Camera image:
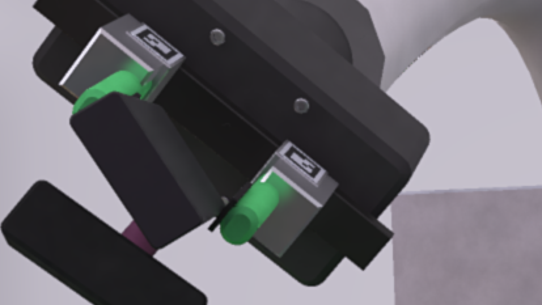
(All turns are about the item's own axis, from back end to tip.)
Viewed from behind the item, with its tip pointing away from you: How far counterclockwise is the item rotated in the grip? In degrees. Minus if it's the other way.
19

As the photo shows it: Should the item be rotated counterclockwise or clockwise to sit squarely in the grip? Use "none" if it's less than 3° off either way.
counterclockwise
